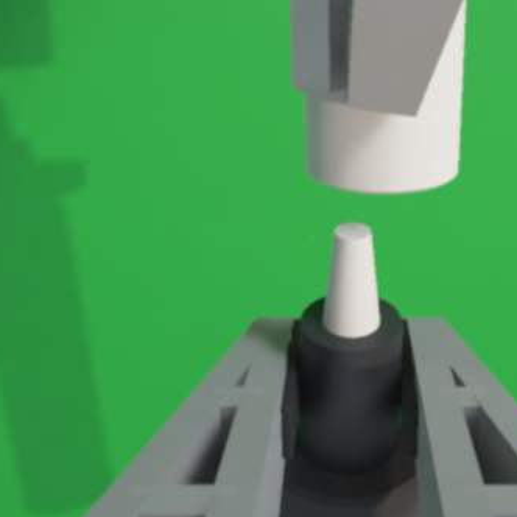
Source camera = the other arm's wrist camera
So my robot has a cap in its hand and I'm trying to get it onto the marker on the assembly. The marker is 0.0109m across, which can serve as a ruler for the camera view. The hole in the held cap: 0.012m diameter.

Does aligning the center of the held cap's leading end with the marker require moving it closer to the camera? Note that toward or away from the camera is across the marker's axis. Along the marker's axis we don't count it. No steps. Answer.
yes
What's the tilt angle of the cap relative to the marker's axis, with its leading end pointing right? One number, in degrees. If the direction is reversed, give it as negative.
0.9
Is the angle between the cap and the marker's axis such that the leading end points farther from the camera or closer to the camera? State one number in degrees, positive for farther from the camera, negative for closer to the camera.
-7.7
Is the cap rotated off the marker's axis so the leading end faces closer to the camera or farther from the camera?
closer
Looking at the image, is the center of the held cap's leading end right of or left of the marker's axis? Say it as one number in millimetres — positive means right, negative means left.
2.5
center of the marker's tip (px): (352, 231)
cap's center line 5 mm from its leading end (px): (382, 117)
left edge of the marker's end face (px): (334, 230)
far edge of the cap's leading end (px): (381, 149)
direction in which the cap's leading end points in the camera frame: [0.00, 0.94, 0.34]
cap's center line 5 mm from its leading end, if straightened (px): (383, 119)
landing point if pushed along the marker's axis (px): (379, 213)
